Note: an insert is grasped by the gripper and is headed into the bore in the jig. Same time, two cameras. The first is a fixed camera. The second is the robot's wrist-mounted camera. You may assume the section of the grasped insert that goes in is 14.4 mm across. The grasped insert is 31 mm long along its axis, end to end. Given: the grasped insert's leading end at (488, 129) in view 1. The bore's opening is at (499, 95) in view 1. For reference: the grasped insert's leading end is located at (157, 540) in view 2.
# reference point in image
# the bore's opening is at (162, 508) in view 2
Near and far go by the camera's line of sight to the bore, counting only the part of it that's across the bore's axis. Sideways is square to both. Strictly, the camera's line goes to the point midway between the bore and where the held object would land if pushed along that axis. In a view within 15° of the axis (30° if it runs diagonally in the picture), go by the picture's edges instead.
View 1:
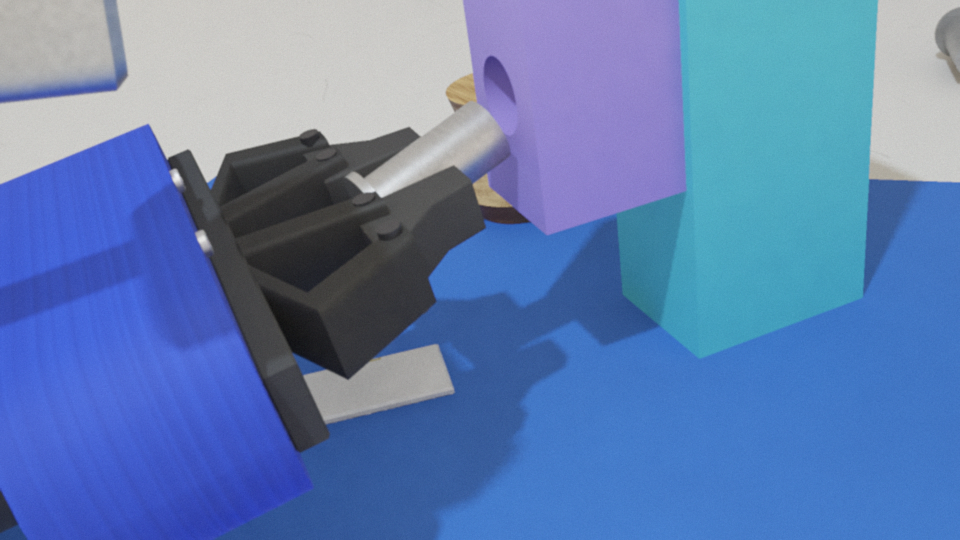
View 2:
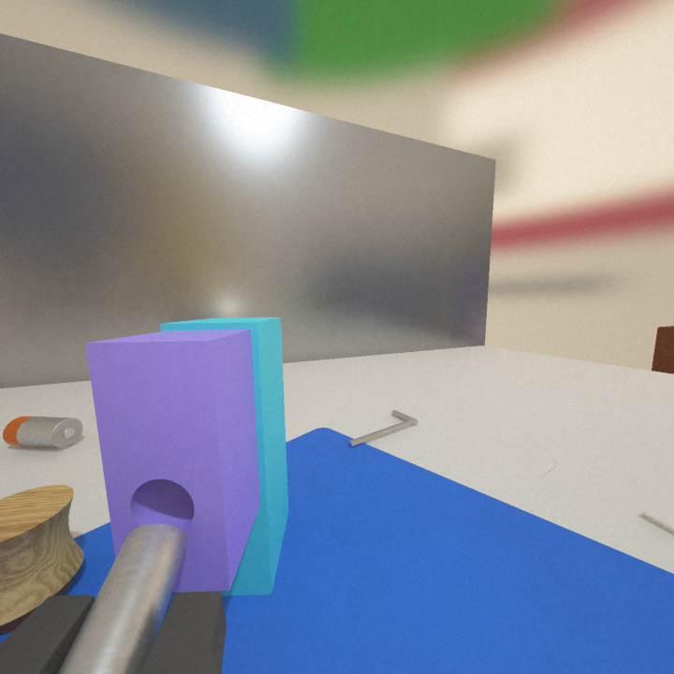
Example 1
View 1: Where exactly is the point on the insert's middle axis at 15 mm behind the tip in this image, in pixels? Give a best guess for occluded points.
(433, 170)

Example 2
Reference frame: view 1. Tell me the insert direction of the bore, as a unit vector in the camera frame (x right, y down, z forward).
[0.91, -0.29, 0.28]

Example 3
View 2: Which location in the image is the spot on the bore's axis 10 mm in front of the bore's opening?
(136, 539)

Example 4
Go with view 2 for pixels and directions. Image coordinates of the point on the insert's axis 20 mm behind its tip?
(112, 652)

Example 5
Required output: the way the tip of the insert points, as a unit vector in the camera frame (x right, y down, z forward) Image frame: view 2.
[-0.14, -0.43, 0.89]

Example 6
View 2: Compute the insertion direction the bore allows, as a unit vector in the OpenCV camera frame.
[-0.02, -0.13, 0.99]

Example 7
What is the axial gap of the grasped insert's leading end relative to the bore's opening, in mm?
3.6 mm

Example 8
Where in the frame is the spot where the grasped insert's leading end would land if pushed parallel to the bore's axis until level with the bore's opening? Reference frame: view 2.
(165, 529)

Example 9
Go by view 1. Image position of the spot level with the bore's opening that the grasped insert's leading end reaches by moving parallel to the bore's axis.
(504, 125)

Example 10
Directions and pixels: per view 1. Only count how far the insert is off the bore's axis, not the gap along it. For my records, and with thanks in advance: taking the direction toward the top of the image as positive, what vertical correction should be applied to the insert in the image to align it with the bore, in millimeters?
+6.2 mm

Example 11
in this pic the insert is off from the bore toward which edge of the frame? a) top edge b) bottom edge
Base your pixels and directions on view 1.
b

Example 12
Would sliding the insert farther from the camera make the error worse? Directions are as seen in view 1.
Yes

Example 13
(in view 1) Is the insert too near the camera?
No

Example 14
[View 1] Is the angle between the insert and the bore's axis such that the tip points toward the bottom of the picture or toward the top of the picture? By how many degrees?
Up, 20°

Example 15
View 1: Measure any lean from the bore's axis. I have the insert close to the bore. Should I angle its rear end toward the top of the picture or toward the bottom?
Top

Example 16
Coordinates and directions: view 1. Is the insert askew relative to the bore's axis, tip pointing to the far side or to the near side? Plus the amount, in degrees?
0°

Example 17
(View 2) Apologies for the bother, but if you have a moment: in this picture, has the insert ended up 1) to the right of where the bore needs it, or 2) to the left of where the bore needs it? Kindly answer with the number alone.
1

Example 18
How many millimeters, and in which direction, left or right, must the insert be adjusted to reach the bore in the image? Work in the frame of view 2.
4.3 mm, left

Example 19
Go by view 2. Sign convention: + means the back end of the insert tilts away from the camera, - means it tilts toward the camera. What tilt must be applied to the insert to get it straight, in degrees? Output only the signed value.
-10

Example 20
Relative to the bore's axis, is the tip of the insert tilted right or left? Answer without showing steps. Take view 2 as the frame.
Left

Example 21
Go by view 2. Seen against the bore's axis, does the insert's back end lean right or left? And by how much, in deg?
Right, 17°
